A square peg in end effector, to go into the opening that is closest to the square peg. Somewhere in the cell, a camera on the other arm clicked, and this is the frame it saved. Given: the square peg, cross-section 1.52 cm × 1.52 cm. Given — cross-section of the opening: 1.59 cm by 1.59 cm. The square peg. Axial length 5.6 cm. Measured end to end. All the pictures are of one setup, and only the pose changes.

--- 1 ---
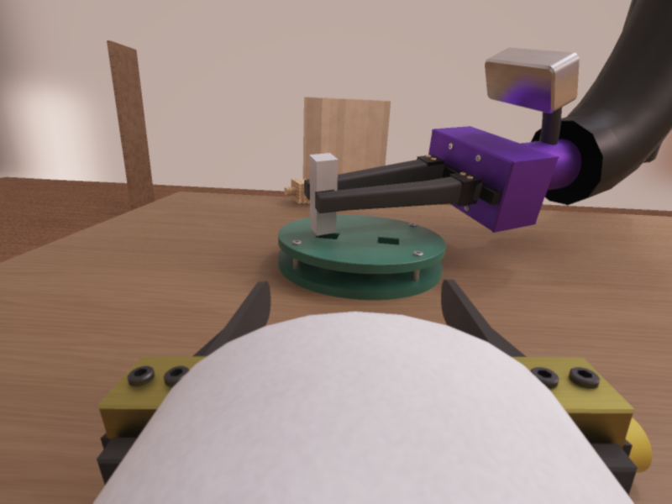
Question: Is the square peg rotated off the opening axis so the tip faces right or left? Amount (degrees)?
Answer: 1 degree right

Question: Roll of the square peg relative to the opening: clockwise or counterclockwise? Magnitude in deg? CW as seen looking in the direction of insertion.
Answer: 31 degrees counterclockwise

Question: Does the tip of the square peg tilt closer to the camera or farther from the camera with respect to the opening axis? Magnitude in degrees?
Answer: 12 degrees farther

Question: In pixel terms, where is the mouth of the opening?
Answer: (327, 235)

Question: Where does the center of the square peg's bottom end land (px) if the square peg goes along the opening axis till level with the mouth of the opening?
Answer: (322, 234)

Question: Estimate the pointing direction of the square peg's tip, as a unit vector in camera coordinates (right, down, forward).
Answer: [-0.02, 0.85, 0.53]

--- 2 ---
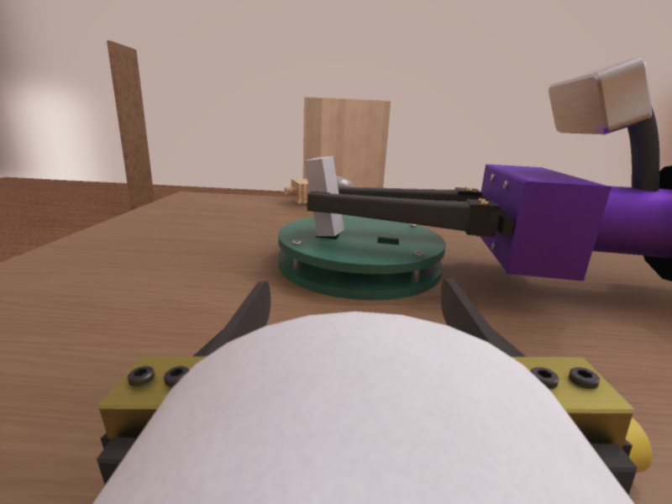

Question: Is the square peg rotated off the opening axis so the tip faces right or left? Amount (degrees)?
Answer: 11 degrees right

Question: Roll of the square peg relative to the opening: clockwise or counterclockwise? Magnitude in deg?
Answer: 21 degrees clockwise

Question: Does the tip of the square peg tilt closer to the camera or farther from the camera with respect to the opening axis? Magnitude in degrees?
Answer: 2 degrees closer

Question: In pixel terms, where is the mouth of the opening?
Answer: (327, 235)

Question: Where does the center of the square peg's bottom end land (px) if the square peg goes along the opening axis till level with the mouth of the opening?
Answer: (330, 235)

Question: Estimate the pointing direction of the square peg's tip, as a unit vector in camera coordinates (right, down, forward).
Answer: [0.15, 0.94, 0.30]

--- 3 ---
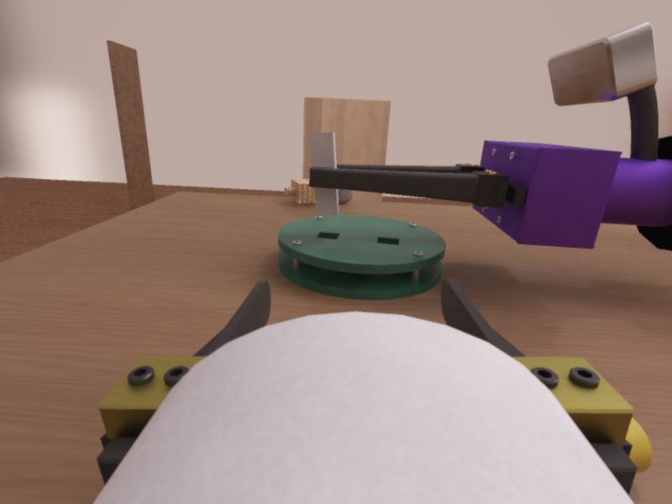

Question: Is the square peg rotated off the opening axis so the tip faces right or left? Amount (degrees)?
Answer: 6 degrees right

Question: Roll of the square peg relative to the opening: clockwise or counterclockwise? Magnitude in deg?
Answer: 5 degrees counterclockwise

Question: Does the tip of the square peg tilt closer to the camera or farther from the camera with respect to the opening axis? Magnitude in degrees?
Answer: 5 degrees closer

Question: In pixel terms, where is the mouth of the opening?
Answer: (327, 235)

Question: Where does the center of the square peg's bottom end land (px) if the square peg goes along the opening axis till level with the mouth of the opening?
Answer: (327, 238)

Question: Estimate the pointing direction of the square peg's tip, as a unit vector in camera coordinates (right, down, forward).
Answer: [0.06, 0.96, 0.26]

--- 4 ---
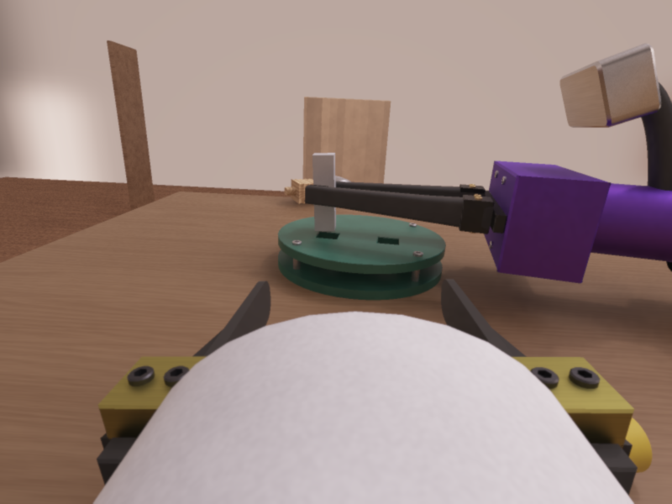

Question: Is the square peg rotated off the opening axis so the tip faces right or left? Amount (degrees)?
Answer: 3 degrees right

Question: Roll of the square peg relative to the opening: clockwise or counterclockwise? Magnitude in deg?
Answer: 5 degrees counterclockwise

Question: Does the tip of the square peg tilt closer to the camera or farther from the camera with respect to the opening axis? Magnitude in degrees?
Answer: 0 degrees

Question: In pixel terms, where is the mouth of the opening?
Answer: (327, 235)

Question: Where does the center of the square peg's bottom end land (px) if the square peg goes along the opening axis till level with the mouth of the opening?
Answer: (325, 232)

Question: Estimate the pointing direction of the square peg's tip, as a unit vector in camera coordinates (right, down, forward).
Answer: [0.01, 0.94, 0.34]
